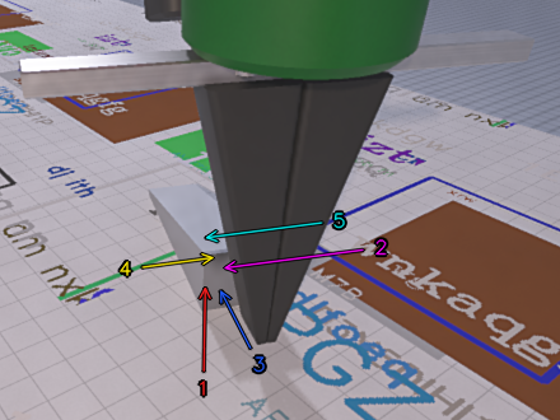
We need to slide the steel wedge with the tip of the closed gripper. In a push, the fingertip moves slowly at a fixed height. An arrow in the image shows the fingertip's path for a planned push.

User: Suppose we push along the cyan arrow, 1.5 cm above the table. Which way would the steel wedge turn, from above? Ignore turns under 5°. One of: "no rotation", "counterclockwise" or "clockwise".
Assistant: clockwise
